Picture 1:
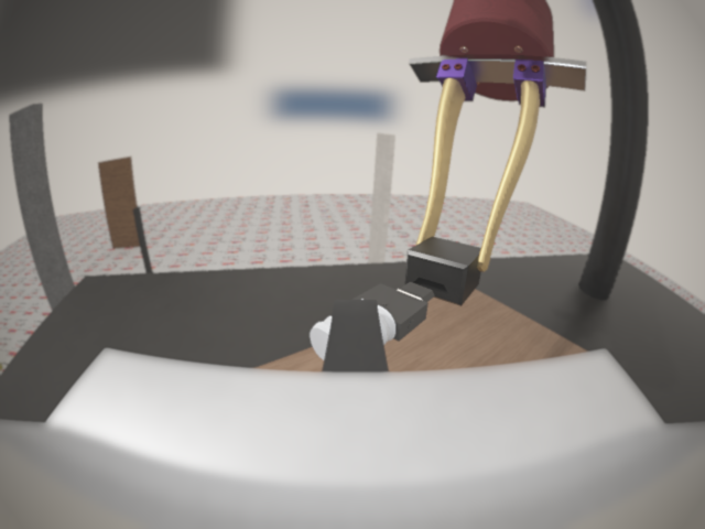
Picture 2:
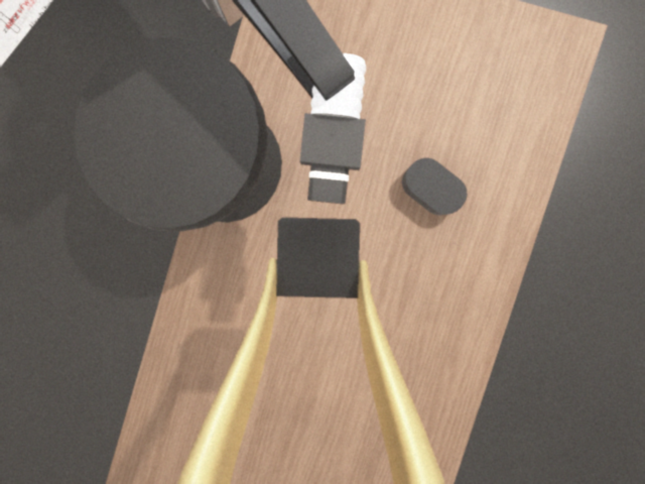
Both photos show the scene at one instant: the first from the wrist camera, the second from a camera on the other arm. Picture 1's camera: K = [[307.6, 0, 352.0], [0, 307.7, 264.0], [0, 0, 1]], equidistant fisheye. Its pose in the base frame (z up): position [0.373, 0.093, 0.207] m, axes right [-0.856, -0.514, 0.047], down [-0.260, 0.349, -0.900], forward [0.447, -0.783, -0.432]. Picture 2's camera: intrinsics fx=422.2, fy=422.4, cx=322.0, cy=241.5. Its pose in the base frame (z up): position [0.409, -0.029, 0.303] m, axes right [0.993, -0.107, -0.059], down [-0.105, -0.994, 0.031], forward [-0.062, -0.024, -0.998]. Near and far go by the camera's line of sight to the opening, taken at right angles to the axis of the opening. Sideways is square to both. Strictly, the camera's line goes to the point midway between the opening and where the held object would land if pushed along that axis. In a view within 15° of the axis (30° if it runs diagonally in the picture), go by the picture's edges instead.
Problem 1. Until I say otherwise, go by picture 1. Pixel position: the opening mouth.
[430, 284]

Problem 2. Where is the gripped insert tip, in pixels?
[420, 288]

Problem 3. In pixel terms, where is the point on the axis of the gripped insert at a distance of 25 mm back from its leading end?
[384, 312]

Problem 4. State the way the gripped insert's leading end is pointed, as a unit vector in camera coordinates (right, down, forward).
[0.68, -0.31, 0.66]

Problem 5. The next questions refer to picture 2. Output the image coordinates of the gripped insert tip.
[326, 202]

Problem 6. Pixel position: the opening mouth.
[321, 218]

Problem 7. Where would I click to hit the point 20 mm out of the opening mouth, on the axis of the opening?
[322, 165]

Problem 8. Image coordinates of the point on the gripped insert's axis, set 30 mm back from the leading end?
[334, 122]

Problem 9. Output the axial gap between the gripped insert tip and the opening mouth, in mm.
6.2 mm

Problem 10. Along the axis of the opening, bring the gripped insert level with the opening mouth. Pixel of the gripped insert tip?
[325, 218]

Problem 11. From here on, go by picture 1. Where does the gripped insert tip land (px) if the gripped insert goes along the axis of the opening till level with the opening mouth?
[427, 282]

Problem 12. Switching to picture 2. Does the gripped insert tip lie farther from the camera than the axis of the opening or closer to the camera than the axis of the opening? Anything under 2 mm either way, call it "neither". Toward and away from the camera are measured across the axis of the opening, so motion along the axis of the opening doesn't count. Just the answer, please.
neither

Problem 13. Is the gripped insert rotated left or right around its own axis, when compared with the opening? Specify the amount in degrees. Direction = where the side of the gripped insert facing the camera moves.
Left, 1°

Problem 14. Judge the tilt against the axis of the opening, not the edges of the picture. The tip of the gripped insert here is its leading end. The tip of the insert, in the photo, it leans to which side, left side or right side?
left

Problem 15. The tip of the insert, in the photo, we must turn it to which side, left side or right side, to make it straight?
right

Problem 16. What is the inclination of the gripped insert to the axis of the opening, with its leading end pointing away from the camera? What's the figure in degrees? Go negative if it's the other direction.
-2

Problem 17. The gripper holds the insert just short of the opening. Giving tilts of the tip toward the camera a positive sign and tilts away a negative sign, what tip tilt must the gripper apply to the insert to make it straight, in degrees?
-2°
